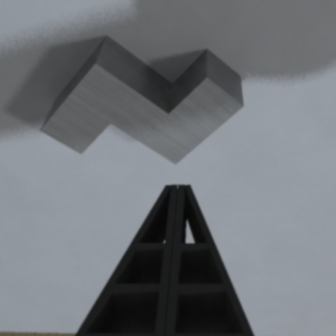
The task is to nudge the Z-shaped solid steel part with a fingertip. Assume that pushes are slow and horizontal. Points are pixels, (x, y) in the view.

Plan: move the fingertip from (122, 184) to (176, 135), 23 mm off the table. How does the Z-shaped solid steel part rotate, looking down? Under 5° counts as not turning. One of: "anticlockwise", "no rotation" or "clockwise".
anticlockwise
